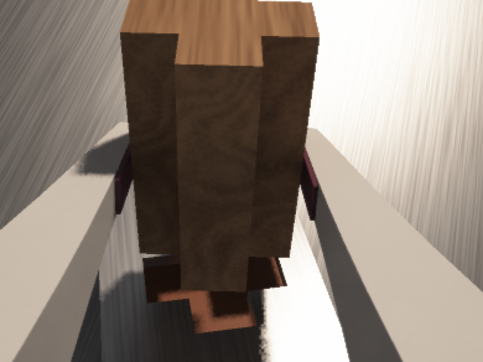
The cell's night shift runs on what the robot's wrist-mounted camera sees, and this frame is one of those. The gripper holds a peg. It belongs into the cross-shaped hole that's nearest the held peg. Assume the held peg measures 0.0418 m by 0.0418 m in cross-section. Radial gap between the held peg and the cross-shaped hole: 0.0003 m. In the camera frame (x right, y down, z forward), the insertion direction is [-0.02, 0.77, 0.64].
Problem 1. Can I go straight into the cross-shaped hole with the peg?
No. Turn the peg 11° counterclockwise, as seen from its rear end. Then slide it straight in.
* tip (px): (215, 233)
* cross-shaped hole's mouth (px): (213, 271)
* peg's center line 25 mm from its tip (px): (216, 166)
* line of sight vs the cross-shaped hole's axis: 40°
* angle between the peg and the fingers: 72°
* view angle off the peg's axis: 44°
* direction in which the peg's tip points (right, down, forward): [-0.02, 0.77, 0.64]
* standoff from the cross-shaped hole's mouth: 1.68 cm
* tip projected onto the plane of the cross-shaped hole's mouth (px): (214, 271)
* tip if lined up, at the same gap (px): (214, 233)
